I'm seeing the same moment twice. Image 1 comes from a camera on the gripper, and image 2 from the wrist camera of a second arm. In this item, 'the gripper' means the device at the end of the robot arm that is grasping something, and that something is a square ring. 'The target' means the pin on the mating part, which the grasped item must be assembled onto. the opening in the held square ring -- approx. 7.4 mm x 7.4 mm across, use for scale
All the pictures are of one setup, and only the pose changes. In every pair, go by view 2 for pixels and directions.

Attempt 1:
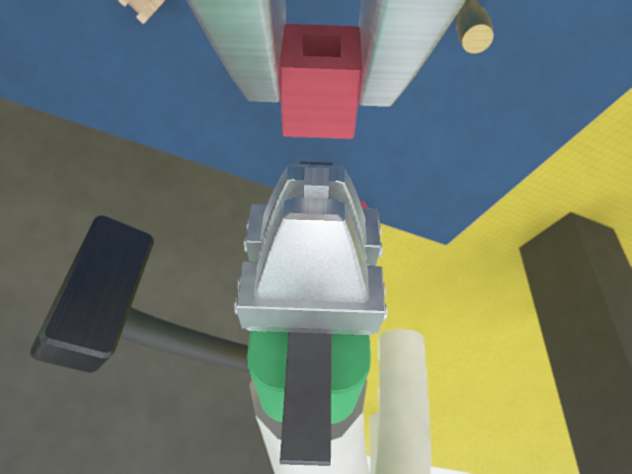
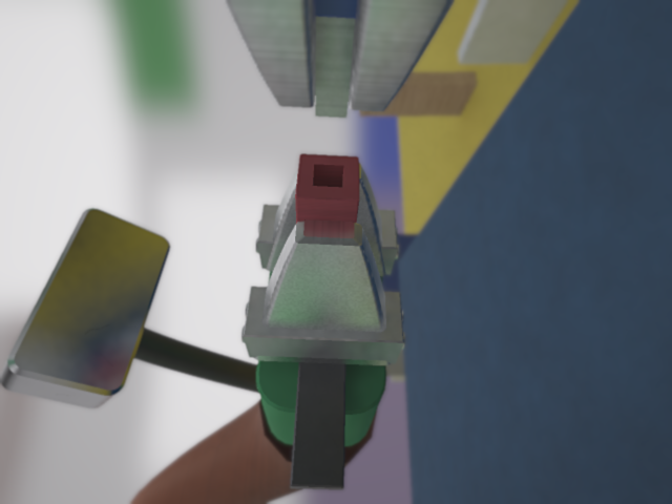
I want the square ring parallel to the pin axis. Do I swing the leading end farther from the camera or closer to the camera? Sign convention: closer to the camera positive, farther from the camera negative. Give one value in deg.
0
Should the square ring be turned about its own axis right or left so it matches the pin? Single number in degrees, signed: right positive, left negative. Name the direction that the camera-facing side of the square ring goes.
0
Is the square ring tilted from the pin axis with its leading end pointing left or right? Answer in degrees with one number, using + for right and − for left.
0
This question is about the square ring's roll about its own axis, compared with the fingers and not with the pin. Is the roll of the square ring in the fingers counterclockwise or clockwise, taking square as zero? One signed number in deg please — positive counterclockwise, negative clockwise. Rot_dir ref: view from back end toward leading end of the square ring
0
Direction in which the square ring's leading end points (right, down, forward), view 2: [0.05, -0.57, -0.82]
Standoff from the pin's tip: 19.9 mm

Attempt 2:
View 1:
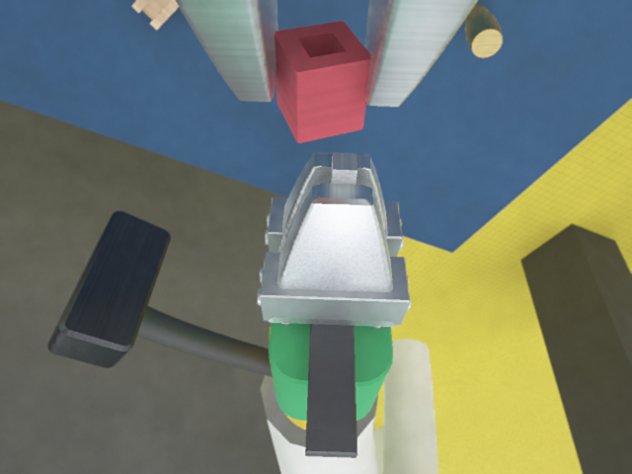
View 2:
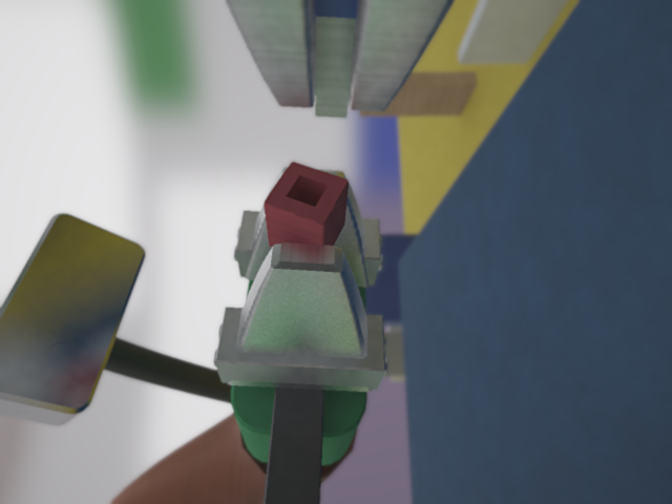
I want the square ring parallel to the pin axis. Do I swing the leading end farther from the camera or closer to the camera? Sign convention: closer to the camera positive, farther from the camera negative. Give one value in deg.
0
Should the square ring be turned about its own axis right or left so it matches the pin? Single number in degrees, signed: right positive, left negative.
22
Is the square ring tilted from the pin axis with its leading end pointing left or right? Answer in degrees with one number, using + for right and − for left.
0
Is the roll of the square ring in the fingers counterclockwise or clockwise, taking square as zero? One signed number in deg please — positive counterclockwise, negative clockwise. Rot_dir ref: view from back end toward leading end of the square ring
22
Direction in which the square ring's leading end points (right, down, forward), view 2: [0.05, -0.57, -0.82]
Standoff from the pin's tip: 17.7 mm
